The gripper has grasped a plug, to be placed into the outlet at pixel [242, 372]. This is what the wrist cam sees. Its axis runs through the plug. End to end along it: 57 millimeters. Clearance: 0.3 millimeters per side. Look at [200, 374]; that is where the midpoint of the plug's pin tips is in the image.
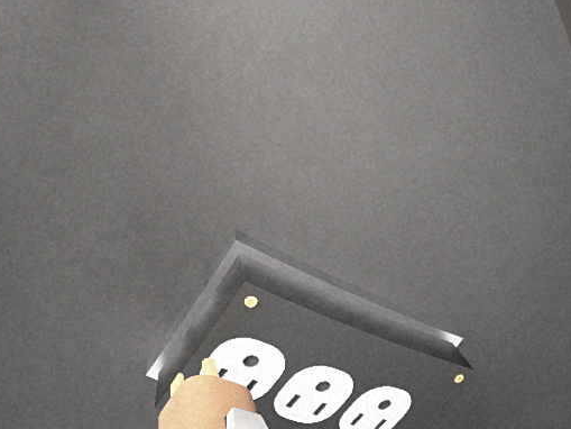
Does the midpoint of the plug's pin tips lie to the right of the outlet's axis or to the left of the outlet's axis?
Left
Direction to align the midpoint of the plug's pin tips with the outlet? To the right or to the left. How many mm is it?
14.4 mm right
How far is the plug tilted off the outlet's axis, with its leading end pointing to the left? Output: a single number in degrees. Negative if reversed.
+4
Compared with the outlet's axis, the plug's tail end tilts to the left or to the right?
Right
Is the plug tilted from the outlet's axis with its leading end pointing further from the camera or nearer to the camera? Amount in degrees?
2° further
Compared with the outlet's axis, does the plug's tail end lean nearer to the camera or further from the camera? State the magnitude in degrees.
2° nearer
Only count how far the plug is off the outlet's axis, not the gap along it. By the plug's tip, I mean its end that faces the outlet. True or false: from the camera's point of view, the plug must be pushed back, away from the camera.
True
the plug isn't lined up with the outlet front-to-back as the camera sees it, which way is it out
forward, toward the camera
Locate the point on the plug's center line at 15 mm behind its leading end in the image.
[204, 403]
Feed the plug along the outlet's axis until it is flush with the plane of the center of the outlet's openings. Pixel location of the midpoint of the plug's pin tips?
[200, 356]
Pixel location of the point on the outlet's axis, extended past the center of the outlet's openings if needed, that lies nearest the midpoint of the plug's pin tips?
[244, 390]
